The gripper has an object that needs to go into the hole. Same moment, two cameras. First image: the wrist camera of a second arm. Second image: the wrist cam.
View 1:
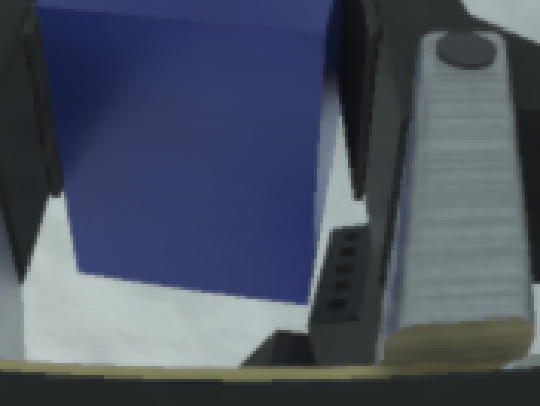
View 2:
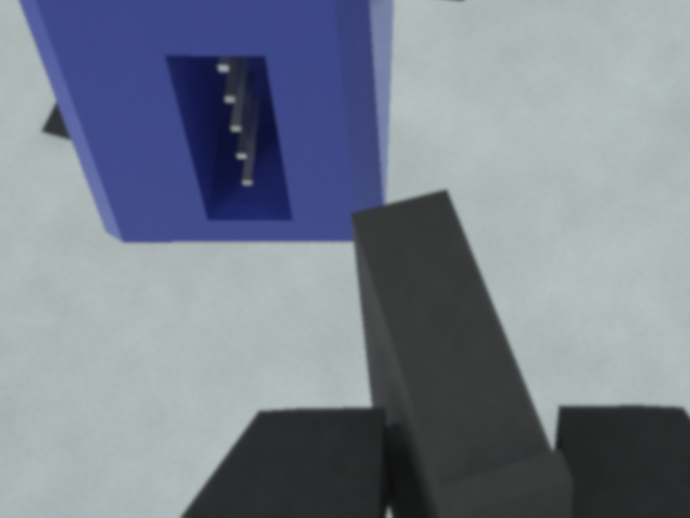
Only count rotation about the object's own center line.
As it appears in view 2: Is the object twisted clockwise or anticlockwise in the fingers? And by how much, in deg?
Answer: 2° anticlockwise
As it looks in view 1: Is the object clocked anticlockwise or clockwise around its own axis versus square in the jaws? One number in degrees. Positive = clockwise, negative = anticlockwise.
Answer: 2
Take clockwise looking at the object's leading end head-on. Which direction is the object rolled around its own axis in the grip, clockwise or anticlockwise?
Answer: clockwise
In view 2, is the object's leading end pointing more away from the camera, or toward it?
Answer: away
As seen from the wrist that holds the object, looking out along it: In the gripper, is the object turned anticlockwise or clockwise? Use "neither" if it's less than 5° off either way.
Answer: neither
